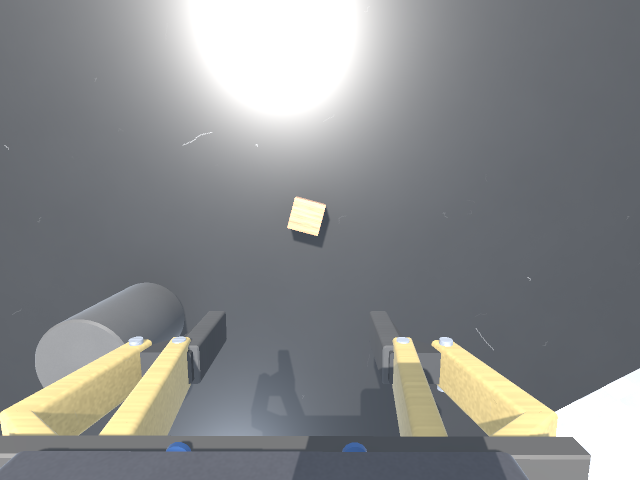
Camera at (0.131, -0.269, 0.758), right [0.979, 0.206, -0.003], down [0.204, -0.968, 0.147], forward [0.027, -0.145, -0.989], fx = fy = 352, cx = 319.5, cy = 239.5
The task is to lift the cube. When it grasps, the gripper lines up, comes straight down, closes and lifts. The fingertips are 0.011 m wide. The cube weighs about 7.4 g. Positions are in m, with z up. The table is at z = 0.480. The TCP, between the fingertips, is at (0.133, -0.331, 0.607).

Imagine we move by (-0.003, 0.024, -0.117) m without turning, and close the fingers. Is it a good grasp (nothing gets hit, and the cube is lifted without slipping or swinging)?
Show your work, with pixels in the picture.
Open fingertips: (268, 236) and (351, 236)
Their height above the table: 0.011 m
Way in: clear.
The fingers overlap it by 0.013 m from their tips.
They meet a corner or a slope.
That's too steep for friction to hold.
Answer: No

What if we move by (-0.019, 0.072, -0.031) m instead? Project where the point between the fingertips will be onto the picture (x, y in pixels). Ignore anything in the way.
(292, 161)

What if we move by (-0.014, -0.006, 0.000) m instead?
(264, 332)
